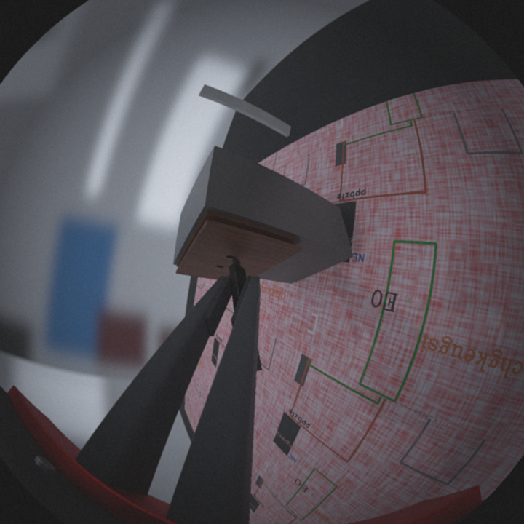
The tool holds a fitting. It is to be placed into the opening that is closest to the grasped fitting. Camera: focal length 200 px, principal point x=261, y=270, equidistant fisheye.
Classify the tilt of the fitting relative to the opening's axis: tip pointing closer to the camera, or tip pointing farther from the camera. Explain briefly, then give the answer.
If it were straight, the fitting would be seen about 66° from end-on
It's seen about 56° from end-on
Its rear end leans 66 - 56 = 10° closer to the camera, so its tip points farther from the camera
So: farther
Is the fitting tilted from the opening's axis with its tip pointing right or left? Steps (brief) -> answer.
Tip at x=236, y=260
20 mm back along its center line: x=240, y=291
If it were straight, that would be at x=236, y=293
The difference has a component of 3.6 px right
At about 1.88 px/mm, that's 3.6 / 1.88 = 1.9 mm
Its rear end leans asin(1.9 / 20) = 5° that way, so its tip points left
So: left
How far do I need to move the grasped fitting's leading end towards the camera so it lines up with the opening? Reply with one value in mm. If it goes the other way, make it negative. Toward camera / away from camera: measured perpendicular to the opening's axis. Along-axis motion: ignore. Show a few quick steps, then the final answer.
Tip at x=236, y=260, opening at x=231, y=257
Gap along the axis ≈ 1.3 mm
Pushed straight in, it lands at x=236, y=258
Its miss has a component of 0.9 px farther from the camera
Scale that way ≈ 0.73 px/mm
Offset = 0.9 / 0.73 = 1.2 mm
So: 1.2
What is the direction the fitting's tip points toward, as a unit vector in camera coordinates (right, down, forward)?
[-0.17, -0.85, 0.50]
